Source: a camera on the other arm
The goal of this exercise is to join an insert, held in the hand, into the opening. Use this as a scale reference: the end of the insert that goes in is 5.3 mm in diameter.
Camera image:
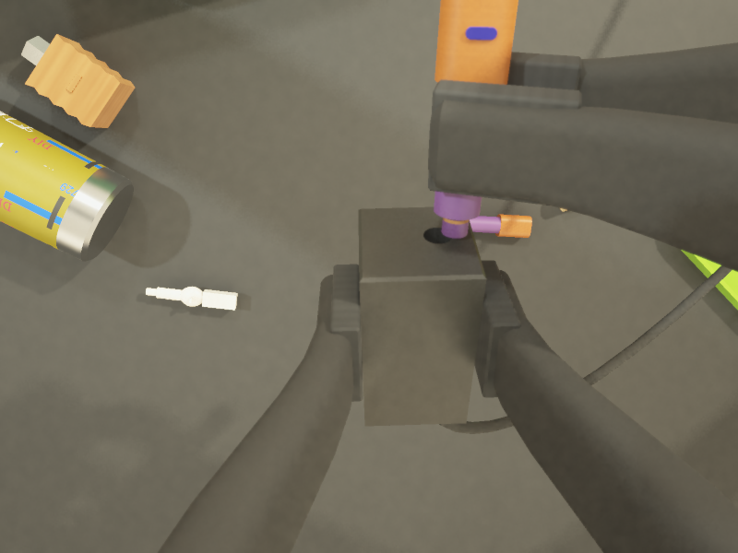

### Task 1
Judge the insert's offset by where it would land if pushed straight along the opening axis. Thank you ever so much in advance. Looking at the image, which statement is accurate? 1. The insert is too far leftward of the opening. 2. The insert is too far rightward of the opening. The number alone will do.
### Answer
2

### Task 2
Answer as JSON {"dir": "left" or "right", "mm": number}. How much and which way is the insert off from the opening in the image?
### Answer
{"dir": "right", "mm": 3.4}

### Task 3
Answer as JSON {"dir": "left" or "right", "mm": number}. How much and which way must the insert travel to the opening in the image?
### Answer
{"dir": "left", "mm": 3.4}

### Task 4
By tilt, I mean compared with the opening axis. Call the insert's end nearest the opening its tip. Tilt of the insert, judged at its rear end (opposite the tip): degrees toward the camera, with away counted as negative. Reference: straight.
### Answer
-10.8°

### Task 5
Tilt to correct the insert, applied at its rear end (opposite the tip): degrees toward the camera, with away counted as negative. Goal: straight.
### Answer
10.8°
